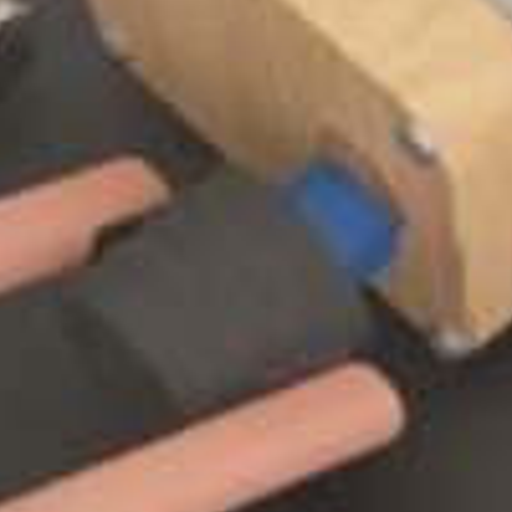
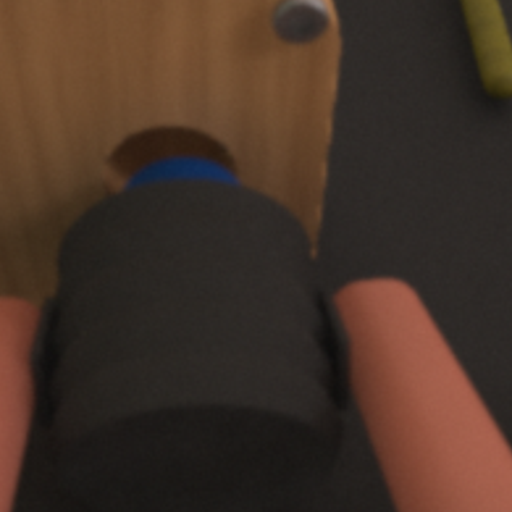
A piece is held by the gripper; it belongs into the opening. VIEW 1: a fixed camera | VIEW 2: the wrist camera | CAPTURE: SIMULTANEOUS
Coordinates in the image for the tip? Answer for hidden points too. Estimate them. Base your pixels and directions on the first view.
(359, 206)
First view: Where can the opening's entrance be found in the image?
(358, 179)
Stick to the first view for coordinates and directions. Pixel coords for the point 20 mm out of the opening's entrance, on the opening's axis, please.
(248, 264)
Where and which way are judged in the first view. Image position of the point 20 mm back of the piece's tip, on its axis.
(249, 291)
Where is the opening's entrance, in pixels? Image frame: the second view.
(169, 177)
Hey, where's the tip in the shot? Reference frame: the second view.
(182, 201)
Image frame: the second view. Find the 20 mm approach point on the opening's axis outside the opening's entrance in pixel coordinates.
(172, 292)
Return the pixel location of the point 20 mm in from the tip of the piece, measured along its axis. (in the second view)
(188, 318)
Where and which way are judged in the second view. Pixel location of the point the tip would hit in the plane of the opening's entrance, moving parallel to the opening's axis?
(182, 192)
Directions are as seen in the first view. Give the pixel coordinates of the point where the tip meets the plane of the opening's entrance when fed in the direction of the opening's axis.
(368, 199)
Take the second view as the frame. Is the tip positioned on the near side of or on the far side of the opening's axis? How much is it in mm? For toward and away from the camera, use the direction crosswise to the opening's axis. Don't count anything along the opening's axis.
3 mm to the far side
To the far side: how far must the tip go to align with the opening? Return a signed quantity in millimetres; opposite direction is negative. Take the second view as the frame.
-3
